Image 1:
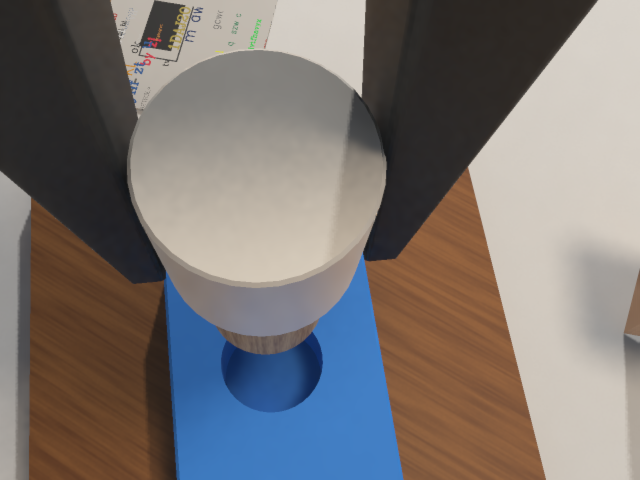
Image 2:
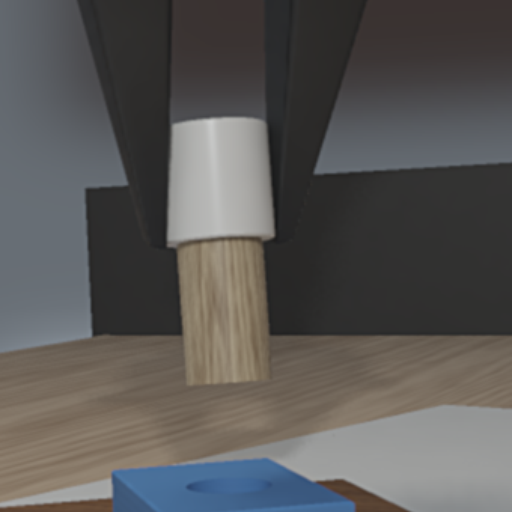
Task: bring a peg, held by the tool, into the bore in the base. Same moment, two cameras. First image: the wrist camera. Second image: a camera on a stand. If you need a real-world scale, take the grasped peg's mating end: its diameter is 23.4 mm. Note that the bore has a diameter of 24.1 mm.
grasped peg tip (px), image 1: (266, 297)
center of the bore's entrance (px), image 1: (271, 361)
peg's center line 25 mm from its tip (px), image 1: (264, 263)
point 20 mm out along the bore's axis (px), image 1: (269, 337)
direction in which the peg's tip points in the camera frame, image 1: [-0.05, 0.30, 0.95]
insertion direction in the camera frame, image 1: [-0.03, 0.40, 0.92]
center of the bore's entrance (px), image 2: (229, 485)
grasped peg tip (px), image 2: (229, 382)
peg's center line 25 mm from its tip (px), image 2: (222, 290)
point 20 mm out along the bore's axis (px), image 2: (226, 414)
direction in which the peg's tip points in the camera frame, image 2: [0.07, 1.00, 0.02]
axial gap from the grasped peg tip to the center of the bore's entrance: 29.7 mm
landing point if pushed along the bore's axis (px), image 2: (233, 489)
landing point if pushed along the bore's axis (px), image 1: (270, 338)
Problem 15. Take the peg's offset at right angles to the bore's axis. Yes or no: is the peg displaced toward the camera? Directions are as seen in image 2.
Yes
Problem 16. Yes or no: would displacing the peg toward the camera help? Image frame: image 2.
No
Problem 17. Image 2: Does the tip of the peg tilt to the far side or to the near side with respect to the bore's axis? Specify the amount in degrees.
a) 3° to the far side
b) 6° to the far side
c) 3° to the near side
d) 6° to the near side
d
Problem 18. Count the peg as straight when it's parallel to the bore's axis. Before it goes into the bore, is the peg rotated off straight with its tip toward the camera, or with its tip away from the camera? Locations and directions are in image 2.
It's rotated with its tip toward the camera.
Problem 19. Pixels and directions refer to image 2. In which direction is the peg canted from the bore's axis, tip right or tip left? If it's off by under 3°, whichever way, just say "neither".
neither
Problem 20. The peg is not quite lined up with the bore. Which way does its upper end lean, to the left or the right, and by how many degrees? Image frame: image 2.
To the left, 2°
